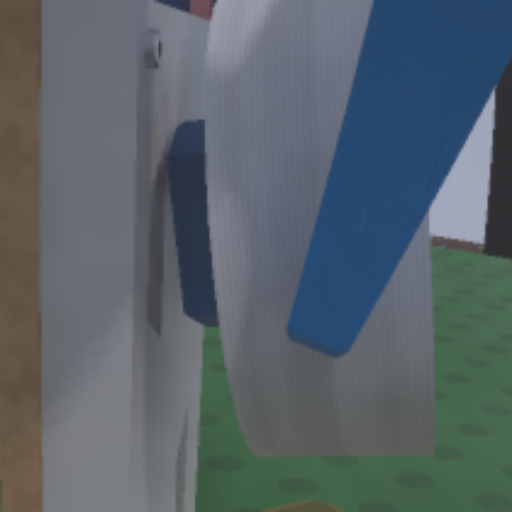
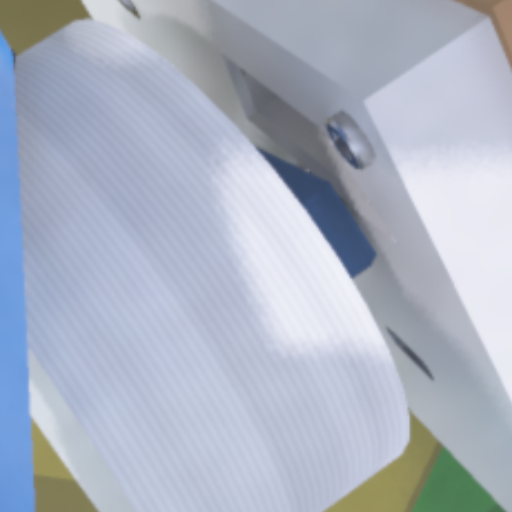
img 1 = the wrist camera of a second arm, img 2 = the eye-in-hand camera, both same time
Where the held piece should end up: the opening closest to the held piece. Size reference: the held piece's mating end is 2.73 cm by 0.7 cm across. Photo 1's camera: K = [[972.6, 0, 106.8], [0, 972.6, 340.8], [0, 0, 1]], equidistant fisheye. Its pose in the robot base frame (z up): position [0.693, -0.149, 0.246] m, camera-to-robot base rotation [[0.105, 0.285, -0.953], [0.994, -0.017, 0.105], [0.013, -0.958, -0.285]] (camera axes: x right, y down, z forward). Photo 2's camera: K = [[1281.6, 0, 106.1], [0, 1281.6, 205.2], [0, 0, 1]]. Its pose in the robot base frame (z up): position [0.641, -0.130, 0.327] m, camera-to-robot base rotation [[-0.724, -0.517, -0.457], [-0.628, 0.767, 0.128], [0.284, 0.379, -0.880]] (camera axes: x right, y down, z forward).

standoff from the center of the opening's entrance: 0.21 cm
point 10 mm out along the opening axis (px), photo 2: (199, 193)
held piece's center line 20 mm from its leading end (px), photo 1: (340, 224)
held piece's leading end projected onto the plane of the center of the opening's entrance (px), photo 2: (306, 172)
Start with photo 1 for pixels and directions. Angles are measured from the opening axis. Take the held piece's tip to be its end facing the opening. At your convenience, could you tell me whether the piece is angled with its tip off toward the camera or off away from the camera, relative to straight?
Away
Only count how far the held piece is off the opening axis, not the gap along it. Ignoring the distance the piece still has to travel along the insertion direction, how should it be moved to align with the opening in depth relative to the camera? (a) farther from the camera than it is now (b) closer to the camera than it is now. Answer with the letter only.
b
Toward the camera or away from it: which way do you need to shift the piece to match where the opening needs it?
Toward
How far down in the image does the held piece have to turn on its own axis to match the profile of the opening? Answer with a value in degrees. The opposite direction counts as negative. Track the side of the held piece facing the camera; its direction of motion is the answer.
-3
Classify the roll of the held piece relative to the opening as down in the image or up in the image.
down
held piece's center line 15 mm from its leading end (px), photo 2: (158, 271)
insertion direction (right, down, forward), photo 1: [-0.97, -0.08, 0.21]
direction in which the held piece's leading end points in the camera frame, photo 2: [0.82, -0.54, 0.18]
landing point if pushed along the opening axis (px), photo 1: (165, 231)
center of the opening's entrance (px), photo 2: (291, 132)
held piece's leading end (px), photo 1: (181, 232)
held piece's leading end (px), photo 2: (288, 184)
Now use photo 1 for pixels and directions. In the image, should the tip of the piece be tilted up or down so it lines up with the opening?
up
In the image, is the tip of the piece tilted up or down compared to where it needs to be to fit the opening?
down
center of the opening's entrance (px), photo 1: (157, 219)
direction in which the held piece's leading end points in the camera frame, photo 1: [-0.94, 0.03, 0.33]
